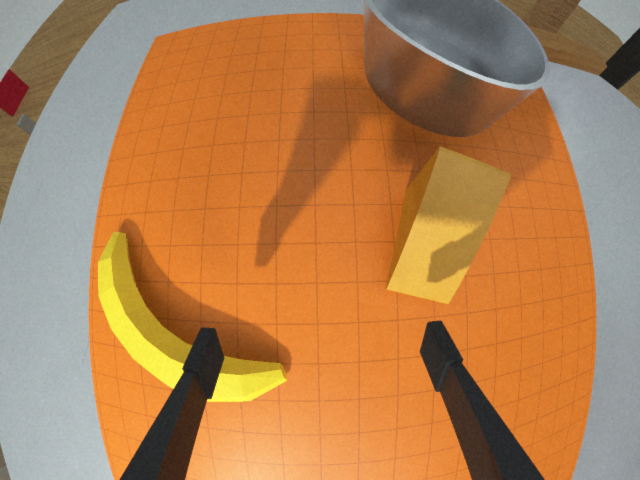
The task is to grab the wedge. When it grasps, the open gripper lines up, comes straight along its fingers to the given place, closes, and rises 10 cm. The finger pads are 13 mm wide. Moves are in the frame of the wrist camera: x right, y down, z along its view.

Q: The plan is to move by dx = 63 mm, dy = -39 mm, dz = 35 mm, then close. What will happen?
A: It's held firmly, and lifts cleanly.

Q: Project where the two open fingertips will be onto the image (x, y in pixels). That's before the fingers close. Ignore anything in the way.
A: (376, 238) and (505, 235)

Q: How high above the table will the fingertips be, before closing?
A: 12 mm

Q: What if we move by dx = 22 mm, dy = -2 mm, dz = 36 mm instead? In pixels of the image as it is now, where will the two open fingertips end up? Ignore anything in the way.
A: (289, 316) and (438, 308)
